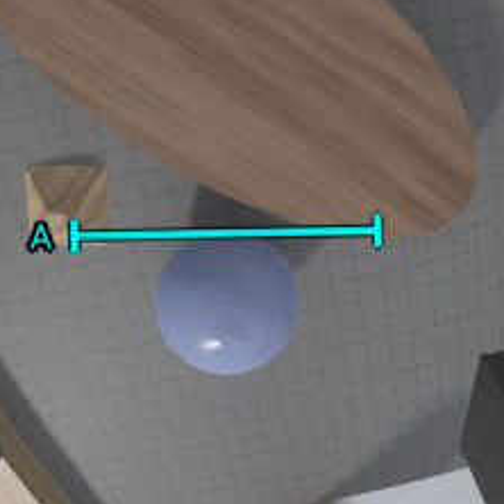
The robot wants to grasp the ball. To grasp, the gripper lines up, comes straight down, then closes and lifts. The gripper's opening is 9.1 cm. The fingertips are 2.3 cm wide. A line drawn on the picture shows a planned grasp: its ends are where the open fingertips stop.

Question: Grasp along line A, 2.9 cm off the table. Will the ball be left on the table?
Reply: Yes.
